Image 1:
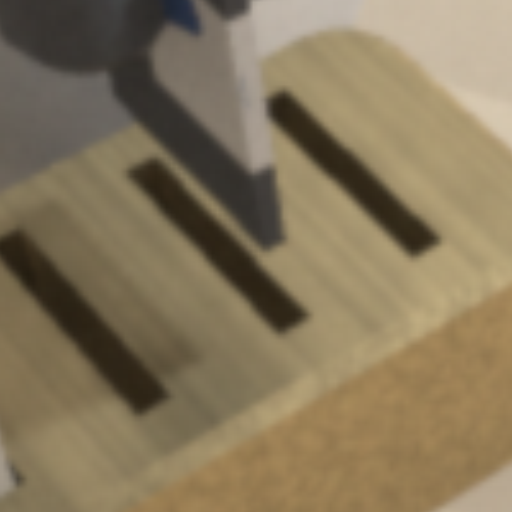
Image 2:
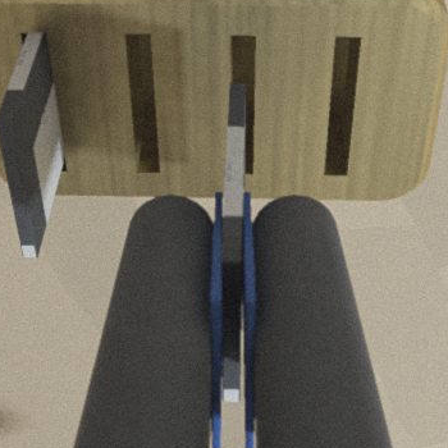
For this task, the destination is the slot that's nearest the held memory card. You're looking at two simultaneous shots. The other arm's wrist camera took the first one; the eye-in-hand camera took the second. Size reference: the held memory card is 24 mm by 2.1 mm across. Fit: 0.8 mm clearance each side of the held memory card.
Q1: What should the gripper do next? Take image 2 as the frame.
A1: It's lined up and straight, so guide it straight in.
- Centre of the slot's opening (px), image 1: x=215, y=242
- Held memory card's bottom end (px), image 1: x=197, y=169
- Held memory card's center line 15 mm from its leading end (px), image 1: x=172, y=35
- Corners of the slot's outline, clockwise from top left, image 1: x=122, y=172, x=155, y=154, x=312, y=317, x=278, y=336
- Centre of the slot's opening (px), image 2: x=242, y=108
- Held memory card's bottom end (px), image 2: x=237, y=152
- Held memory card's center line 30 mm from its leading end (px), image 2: x=231, y=323
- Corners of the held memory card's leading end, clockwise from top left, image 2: x=229, y=81, x=245, y=82, x=244, y=215, x=230, y=215
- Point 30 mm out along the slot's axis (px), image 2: x=237, y=259
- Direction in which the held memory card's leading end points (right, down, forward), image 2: [0.03, -0.62, 0.79]
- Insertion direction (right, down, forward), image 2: [0.03, -0.62, 0.78]
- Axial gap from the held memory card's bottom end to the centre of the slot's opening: 9.7 mm
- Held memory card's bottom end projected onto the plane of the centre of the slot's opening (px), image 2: x=239, y=110
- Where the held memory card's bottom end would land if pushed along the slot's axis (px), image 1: x=212, y=246
